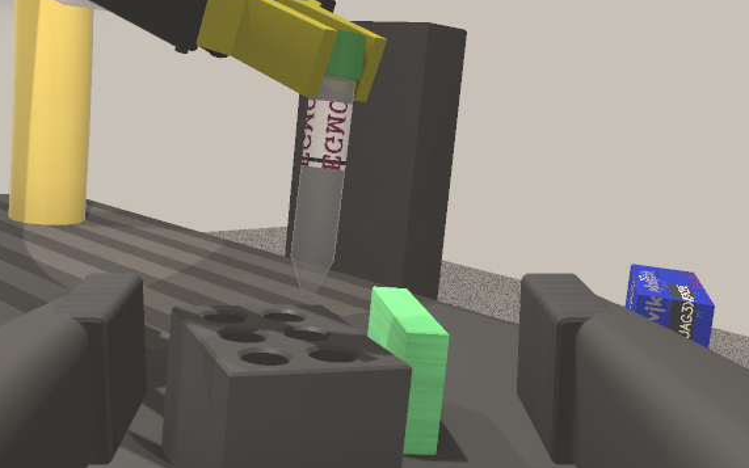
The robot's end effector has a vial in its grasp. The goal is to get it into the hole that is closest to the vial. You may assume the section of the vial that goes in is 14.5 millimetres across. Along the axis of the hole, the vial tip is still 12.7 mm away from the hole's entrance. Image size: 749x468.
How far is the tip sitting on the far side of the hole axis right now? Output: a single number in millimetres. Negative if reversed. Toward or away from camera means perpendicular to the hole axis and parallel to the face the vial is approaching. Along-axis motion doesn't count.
-0.6
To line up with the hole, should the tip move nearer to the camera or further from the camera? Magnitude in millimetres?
0.6 mm further
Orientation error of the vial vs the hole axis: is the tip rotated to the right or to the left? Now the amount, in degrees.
1° left
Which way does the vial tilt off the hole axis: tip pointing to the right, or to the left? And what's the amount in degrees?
1° left
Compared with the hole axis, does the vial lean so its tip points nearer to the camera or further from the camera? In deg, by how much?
4° nearer
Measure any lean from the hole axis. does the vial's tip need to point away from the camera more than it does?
yes
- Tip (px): (307, 296)
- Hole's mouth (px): (306, 333)
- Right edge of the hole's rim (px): (329, 335)
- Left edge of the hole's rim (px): (284, 331)
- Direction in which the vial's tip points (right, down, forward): [-0.12, 0.99, 0.05]
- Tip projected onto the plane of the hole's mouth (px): (304, 333)
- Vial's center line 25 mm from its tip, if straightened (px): (314, 222)
